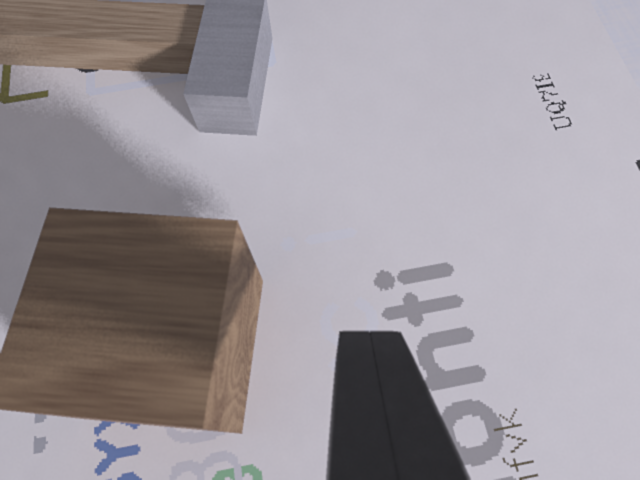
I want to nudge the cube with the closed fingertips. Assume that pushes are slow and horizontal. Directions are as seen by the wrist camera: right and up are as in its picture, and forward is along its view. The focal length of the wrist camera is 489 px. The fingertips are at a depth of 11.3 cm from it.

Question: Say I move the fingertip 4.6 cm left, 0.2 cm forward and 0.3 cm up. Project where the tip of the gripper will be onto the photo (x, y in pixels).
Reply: [174, 323]

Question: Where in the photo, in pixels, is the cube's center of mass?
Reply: [153, 330]

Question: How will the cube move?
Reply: It slides along with almost no turn.
